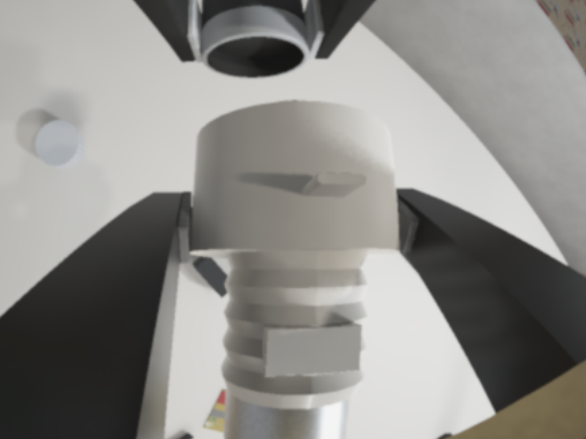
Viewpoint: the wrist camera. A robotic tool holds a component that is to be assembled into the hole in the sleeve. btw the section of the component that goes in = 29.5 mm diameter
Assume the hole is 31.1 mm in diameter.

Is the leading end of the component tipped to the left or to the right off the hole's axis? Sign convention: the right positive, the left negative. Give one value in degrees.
1.2
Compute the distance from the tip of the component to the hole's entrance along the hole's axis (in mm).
21.1
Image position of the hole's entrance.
[255, 59]
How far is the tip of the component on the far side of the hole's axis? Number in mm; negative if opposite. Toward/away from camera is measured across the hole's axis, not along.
-2.7
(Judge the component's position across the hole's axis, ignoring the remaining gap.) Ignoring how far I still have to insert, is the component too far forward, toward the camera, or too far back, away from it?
It's too far forward.
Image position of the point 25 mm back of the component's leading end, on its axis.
[294, 204]
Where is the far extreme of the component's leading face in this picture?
[291, 135]
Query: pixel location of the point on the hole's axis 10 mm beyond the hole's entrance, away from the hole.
[257, 88]
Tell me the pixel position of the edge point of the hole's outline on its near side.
[251, 36]
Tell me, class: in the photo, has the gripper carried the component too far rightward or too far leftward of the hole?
It has carried it too far rightward.
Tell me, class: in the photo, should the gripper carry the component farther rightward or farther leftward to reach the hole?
It should carry it farther leftward.
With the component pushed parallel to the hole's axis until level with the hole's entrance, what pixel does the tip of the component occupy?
[287, 54]
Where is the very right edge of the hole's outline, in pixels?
[304, 57]
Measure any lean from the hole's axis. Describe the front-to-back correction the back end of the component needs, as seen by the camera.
Leaning away from the camera
